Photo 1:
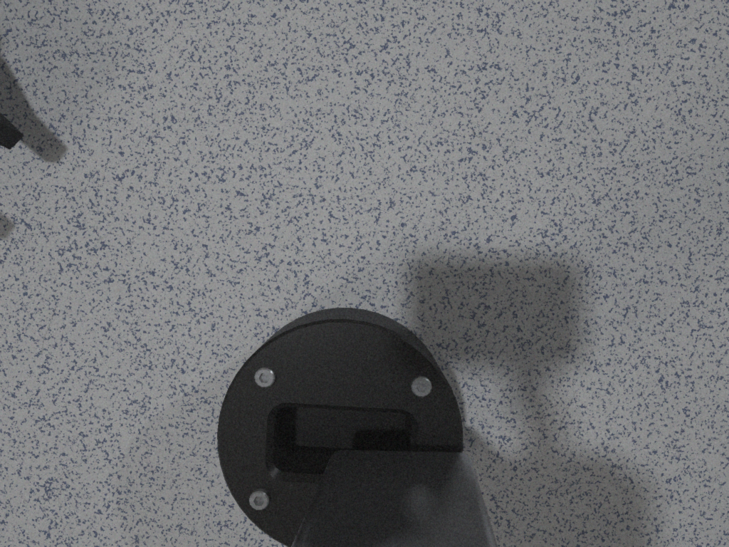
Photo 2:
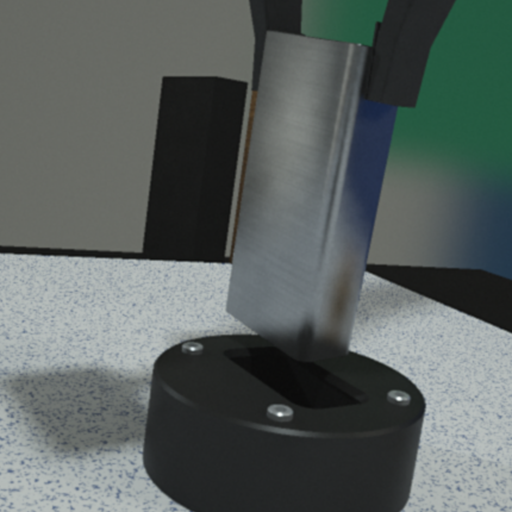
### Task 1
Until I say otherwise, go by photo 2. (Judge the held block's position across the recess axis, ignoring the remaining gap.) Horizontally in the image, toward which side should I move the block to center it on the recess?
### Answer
The right.

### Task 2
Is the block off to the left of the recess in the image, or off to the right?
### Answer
It's off to the left.

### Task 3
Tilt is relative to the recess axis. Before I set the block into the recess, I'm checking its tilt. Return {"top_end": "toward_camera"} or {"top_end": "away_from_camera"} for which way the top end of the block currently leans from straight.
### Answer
{"top_end": "toward_camera"}

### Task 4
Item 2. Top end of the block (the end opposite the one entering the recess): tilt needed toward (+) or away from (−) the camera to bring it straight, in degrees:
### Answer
-6°

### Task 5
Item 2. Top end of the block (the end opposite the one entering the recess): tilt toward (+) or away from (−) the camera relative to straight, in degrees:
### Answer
6°

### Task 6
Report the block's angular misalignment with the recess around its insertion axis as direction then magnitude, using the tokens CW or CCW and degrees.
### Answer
CCW 5

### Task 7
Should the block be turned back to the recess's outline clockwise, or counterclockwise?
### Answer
clockwise

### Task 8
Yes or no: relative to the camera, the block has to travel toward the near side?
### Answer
Yes
